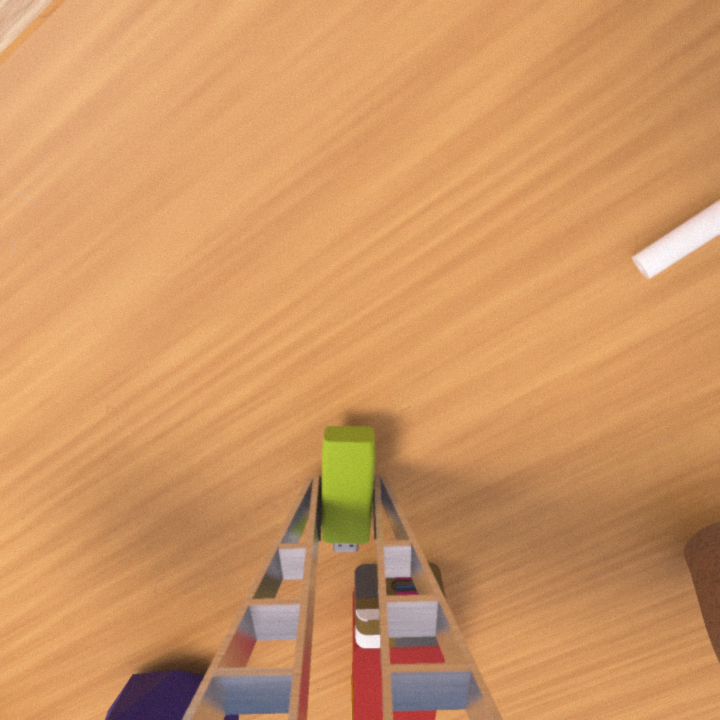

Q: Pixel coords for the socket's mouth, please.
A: [406, 585]
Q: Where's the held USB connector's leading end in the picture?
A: [345, 549]
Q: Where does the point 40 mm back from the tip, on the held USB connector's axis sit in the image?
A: [348, 455]
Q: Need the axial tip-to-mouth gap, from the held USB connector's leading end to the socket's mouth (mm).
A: 21.9 mm
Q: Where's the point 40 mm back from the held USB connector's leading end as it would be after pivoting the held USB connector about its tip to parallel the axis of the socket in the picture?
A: [344, 456]
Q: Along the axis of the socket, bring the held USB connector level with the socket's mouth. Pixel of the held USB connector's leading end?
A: [345, 591]
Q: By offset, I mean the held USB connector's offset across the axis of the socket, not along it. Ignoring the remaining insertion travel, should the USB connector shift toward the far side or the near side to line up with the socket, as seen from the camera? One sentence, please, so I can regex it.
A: It should shift toward the far side.
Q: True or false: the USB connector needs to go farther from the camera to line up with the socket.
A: True
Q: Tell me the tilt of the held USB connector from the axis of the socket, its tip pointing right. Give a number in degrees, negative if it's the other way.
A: -1
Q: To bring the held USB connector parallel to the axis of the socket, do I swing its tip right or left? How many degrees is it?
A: right, 1 degree
